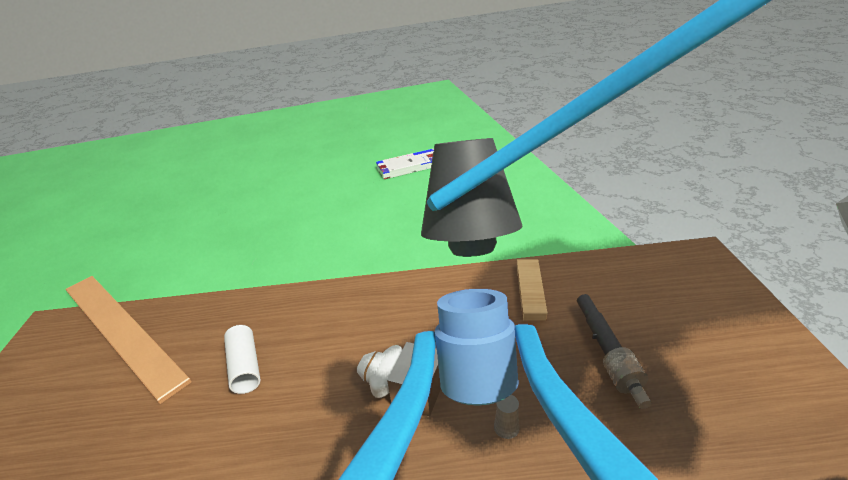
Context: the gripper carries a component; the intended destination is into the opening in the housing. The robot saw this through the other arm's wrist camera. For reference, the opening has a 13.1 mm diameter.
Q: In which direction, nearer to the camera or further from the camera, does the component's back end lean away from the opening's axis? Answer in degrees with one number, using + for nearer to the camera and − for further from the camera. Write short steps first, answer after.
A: If it were straight, the component would be seen about 76° from end-on
It's seen about 76° from end-on
Its back end leans 76 - 76 = 0°
=> 0
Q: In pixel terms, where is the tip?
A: (473, 251)
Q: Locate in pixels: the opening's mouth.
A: (471, 300)
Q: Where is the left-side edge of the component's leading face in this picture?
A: (452, 253)
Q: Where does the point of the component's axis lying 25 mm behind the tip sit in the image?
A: (464, 156)
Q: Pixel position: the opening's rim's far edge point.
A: (471, 292)
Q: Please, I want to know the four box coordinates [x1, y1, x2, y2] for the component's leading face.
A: [452, 246, 493, 256]
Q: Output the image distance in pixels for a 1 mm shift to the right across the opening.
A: 3.6
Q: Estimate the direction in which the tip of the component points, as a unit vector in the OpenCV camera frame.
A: [0.10, 0.97, 0.21]
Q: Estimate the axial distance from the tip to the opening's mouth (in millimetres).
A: 14.2 mm
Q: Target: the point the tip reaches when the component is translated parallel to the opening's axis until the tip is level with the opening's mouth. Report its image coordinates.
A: (477, 301)
